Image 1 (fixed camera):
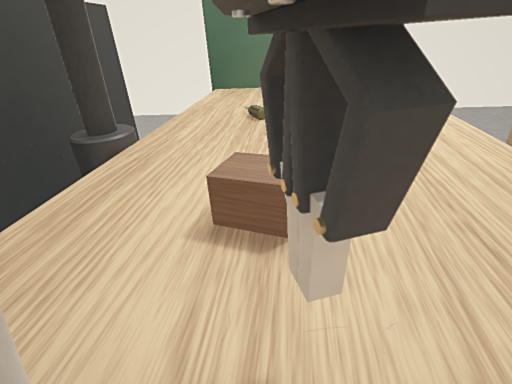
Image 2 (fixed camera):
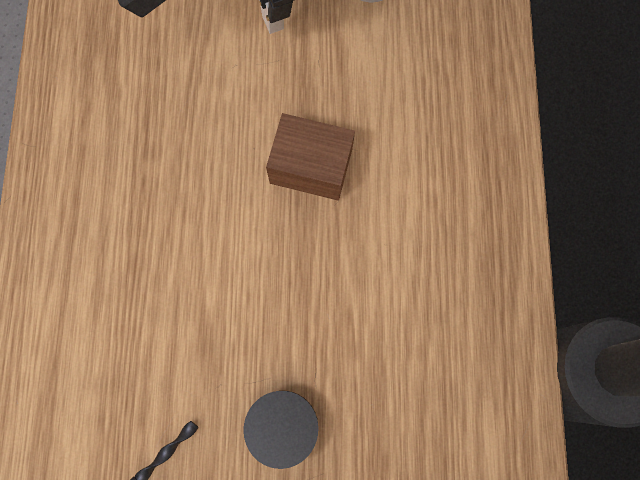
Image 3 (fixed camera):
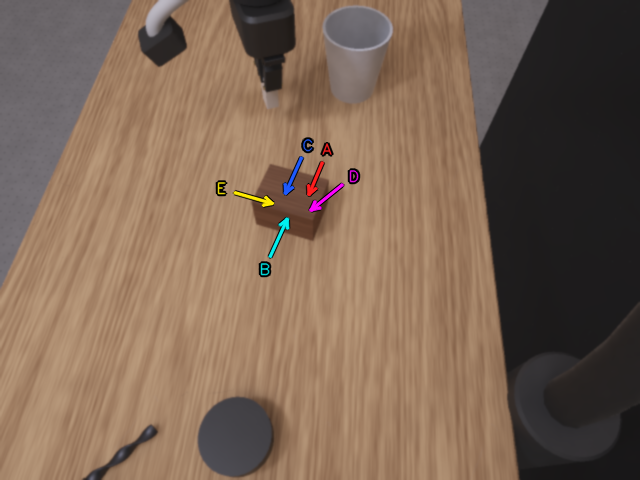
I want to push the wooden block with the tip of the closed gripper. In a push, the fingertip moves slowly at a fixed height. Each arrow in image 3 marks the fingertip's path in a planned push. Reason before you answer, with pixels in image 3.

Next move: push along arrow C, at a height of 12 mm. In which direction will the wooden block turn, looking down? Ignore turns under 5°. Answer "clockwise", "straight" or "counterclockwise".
Center of mass: [291, 202]
Path: [301, 157] to [285, 193]
Looking along the push, its line passes 13 mm right of the center of mass.
Pushing on the right turns it counterclockwise.
Answer: counterclockwise
